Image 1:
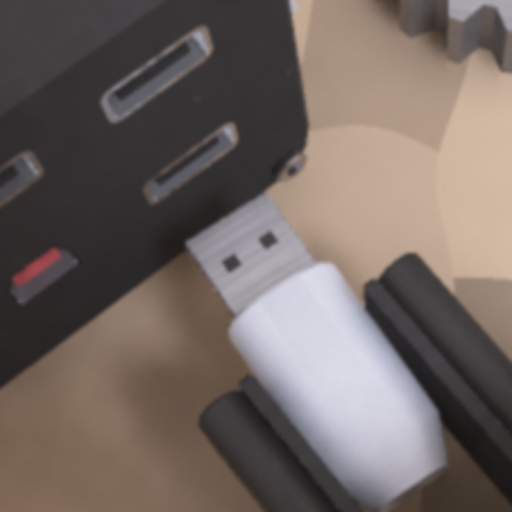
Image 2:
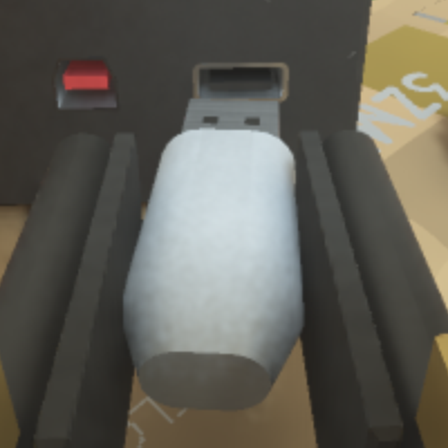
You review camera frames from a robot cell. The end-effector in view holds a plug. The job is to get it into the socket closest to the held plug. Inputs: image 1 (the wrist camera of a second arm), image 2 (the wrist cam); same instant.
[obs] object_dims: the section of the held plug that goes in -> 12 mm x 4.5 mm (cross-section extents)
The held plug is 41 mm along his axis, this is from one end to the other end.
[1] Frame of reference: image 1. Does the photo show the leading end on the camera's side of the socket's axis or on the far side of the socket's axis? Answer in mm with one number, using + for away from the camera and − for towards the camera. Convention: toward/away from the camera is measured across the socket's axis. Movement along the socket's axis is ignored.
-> -0.4

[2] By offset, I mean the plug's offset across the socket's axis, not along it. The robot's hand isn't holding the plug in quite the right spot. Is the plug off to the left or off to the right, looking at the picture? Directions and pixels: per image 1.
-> It's off to the left.

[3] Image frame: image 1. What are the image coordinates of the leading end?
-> x=227, y=222

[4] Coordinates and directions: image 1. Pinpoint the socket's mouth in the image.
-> x=191, y=163

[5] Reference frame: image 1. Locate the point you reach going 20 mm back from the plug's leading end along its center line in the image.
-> x=315, y=349

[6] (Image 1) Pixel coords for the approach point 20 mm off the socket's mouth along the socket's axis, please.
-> x=288, y=279

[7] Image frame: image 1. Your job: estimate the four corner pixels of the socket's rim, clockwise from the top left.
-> x=147, y=184, x=228, y=125, x=233, y=143, x=154, y=201

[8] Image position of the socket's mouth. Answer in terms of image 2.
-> x=240, y=83

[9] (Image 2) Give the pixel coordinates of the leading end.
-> x=233, y=113

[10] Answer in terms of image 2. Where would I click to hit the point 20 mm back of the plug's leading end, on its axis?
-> x=223, y=207

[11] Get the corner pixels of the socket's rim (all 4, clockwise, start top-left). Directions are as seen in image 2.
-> x=197, y=67, x=283, y=67, x=282, y=98, x=198, y=98

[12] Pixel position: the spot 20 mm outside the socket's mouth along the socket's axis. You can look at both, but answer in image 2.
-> x=247, y=158

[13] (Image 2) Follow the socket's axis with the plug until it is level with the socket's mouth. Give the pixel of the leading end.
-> x=231, y=82

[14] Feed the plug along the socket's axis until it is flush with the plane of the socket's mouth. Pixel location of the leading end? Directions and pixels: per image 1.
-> x=182, y=169

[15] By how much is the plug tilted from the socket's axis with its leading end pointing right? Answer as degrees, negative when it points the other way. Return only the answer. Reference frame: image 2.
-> 5

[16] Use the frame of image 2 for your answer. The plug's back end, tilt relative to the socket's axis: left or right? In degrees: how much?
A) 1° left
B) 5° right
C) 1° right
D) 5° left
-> D

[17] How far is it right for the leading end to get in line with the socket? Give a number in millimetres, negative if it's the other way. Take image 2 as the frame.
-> 1.3

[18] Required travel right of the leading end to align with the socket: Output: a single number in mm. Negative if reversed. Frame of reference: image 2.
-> 1.3
